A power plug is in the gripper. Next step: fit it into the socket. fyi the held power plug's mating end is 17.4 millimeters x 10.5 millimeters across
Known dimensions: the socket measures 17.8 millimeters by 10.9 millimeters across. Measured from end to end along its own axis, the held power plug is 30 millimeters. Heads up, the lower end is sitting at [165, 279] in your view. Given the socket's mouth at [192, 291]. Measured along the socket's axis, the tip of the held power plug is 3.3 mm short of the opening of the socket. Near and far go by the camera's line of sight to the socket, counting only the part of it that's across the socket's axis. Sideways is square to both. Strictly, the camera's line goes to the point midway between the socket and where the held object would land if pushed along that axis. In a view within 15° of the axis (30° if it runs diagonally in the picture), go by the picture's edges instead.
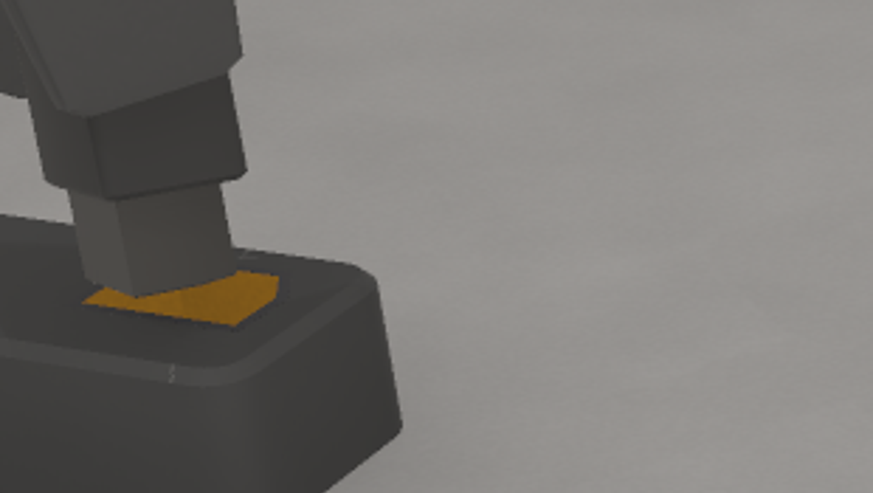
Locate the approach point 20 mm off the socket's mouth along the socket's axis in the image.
[152, 98]
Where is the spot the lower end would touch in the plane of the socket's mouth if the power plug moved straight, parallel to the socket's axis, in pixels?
[171, 310]
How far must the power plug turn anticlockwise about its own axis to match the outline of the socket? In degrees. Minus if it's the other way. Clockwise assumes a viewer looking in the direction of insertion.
34.8
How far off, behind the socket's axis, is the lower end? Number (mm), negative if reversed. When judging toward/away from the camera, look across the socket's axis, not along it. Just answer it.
-3.8
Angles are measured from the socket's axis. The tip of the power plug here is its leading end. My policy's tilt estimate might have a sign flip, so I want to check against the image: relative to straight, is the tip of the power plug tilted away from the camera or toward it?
The tip is tilted toward the camera.
